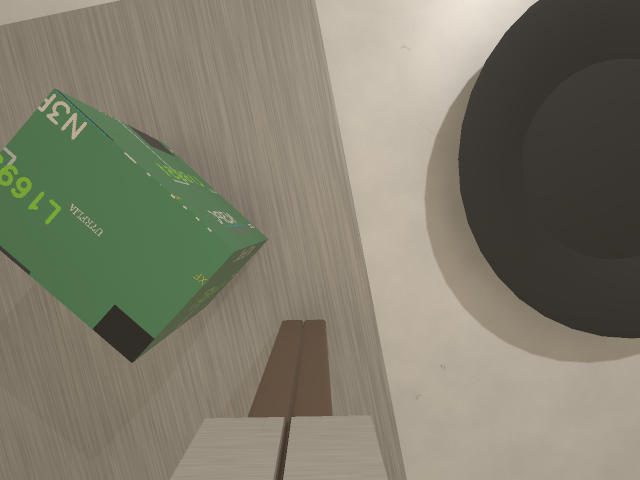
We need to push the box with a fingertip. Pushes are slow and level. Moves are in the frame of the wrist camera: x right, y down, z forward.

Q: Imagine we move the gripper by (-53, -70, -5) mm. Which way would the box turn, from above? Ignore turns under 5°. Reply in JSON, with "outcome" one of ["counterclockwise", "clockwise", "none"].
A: {"outcome": "counterclockwise"}

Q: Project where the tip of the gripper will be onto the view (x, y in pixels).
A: (213, 219)

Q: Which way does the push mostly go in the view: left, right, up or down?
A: up

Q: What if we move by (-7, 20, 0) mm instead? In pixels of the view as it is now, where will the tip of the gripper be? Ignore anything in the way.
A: (292, 368)

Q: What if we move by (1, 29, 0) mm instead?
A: (305, 382)

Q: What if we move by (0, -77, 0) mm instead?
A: (304, 209)

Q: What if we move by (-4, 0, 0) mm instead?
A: (297, 335)
